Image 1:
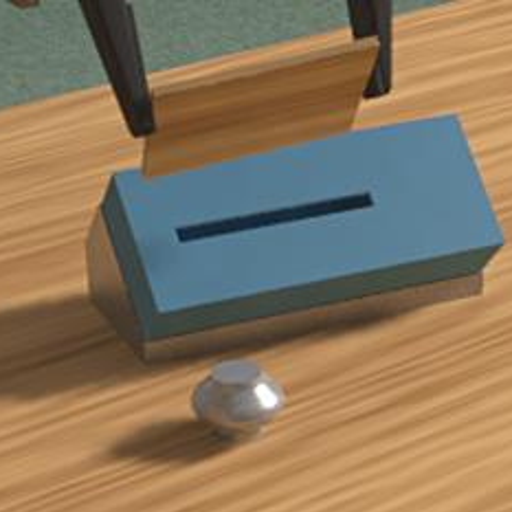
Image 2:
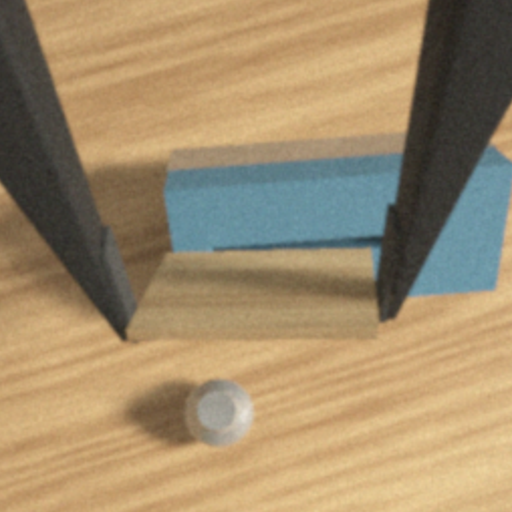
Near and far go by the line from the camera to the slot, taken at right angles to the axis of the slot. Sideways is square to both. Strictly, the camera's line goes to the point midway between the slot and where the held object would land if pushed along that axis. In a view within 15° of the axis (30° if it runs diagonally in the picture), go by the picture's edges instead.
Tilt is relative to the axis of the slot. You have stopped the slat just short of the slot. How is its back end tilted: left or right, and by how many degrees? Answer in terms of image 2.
Left, 7.9°
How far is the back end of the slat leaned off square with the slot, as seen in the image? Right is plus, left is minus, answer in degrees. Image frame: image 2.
-7.9°
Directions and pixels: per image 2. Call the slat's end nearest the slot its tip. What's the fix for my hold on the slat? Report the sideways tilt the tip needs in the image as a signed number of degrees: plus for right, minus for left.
-7.9°
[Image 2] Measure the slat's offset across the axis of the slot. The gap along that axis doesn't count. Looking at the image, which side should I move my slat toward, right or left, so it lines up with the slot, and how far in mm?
Right, 11.2 mm
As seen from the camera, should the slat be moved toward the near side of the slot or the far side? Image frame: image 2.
far
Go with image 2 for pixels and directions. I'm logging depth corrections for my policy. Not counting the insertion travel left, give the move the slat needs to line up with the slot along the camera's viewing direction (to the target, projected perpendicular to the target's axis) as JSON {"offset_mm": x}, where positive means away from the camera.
{"offset_mm": 10.9}
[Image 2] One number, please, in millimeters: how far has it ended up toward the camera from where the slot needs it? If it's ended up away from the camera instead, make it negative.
+10.9 mm
